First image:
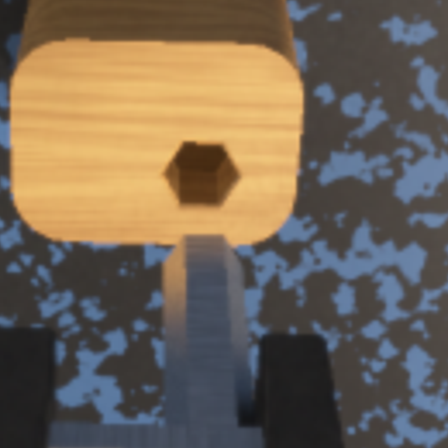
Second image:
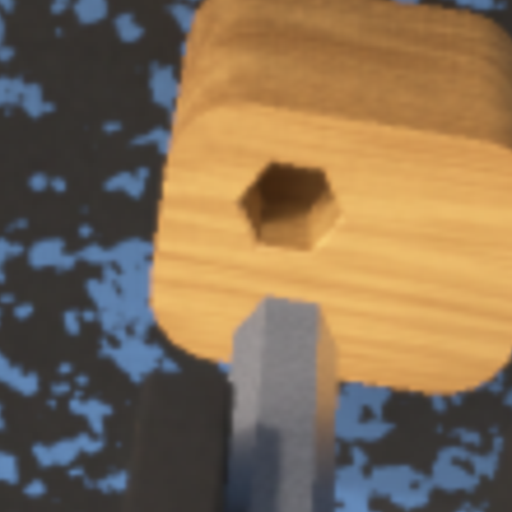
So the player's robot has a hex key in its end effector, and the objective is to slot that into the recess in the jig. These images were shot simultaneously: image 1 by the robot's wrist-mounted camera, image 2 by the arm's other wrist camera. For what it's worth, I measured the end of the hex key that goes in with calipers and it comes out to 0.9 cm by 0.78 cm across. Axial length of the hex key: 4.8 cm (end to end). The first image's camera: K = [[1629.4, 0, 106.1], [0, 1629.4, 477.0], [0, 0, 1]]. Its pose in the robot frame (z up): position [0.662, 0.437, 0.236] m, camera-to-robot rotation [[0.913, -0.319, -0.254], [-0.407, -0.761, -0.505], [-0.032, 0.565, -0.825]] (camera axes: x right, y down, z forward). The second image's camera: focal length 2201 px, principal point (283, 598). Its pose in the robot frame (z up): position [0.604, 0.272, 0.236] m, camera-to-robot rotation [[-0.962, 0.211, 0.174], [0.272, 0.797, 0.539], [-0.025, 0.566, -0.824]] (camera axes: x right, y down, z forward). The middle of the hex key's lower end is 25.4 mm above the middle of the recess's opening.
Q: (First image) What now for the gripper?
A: It's lined up and straight, so slide it straight in.
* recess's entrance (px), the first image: (200, 174)
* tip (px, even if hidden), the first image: (202, 263)
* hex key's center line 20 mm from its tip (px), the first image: (206, 349)
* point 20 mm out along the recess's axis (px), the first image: (203, 244)
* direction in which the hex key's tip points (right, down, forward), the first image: [0.03, -0.57, 0.82]
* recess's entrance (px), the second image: (291, 210)
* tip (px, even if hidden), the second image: (285, 337)
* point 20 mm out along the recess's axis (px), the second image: (285, 305)
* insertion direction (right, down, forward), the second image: [0.03, -0.57, 0.82]
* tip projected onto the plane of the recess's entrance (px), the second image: (292, 213)
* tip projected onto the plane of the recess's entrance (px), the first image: (199, 172)
